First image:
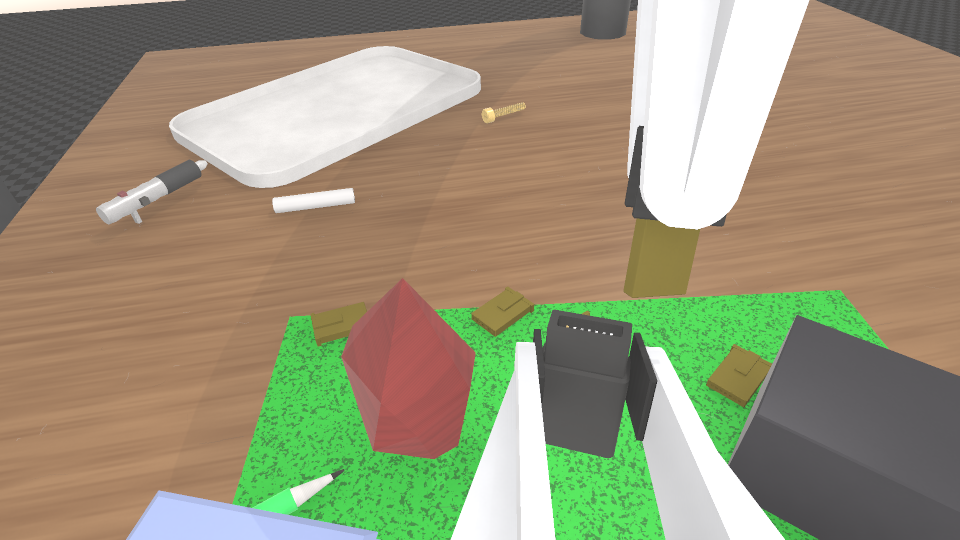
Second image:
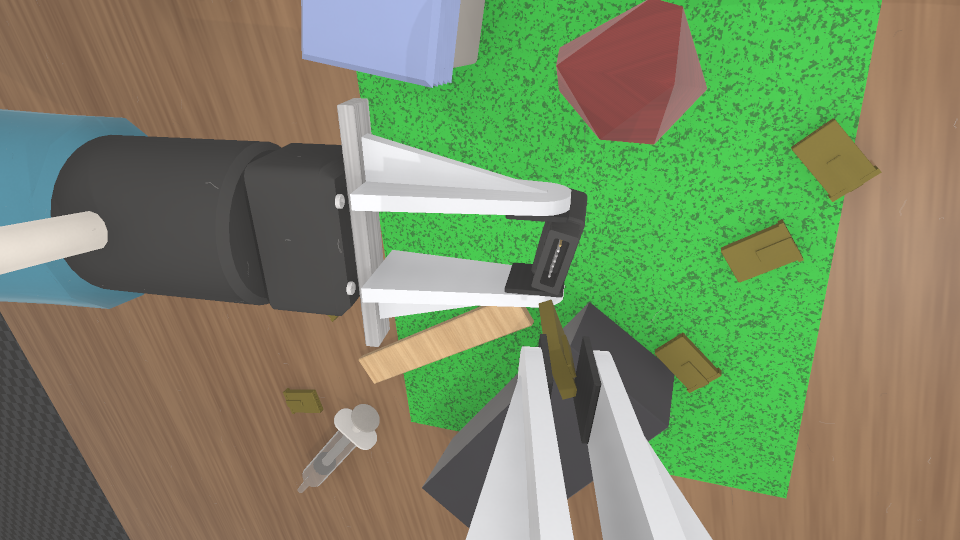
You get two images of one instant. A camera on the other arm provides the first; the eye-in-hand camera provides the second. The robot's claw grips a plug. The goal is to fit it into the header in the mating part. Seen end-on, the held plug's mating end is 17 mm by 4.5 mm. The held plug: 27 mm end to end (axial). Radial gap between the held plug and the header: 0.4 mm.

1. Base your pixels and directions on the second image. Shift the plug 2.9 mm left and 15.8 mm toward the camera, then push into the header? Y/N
No. Swing the plug's tail end 11° left and 2° toward the camera, pivoting on its tip. Twist it 34° clockwise, as seen from its tail end. Then make that move, and push it straight in.
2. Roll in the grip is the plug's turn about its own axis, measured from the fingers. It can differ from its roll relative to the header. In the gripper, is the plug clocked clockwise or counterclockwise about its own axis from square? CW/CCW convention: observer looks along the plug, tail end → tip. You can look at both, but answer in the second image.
counterclockwise
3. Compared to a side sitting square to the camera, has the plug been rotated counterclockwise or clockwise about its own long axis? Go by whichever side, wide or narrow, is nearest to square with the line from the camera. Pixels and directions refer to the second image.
counterclockwise
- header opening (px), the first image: x=589, y=325
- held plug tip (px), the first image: x=654, y=293
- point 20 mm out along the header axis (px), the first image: x=599, y=262
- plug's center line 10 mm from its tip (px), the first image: x=661, y=257
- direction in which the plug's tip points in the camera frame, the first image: [-0.07, 0.94, 0.34]
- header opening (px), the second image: x=554, y=263
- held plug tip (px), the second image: x=552, y=321
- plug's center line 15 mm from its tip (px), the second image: x=557, y=349
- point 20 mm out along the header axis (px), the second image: x=548, y=291
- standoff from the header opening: 10.4 mm
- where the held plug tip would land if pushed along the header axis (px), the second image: x=555, y=305
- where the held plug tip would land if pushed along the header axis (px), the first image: x=647, y=325
